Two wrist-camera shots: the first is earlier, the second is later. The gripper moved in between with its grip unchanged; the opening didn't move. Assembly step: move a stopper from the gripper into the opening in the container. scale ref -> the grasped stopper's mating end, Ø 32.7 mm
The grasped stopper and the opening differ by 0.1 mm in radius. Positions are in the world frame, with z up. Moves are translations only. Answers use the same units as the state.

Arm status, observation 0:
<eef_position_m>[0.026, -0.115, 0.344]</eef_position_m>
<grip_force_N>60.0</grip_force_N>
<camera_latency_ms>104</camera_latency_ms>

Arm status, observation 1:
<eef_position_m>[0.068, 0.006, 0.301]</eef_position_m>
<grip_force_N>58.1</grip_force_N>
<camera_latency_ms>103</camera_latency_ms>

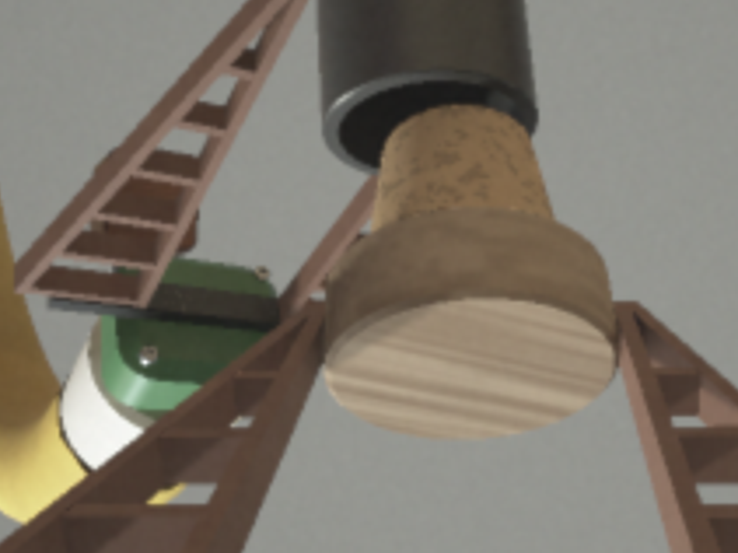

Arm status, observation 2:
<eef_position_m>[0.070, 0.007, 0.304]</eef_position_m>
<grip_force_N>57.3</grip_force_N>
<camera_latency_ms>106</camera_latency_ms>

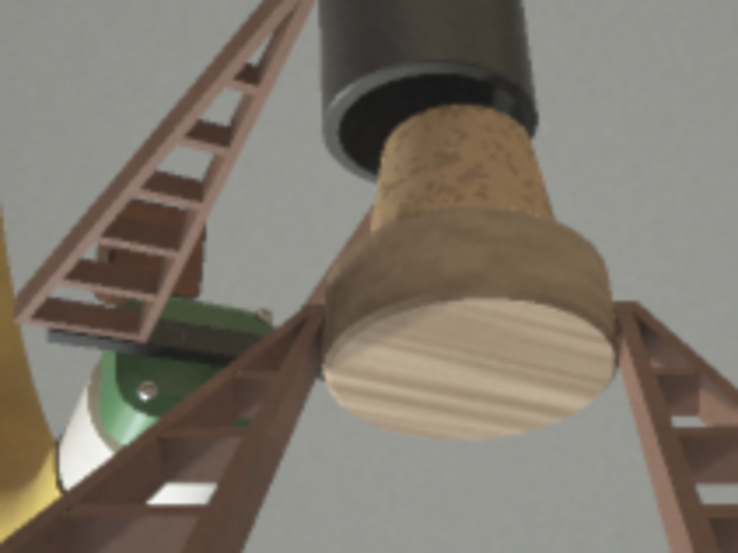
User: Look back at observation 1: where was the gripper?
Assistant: [0.068, 0.006, 0.301]
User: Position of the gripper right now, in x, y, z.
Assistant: [0.070, 0.007, 0.304]
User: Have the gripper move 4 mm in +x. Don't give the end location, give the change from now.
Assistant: [0.004, 0.000, 0.000]
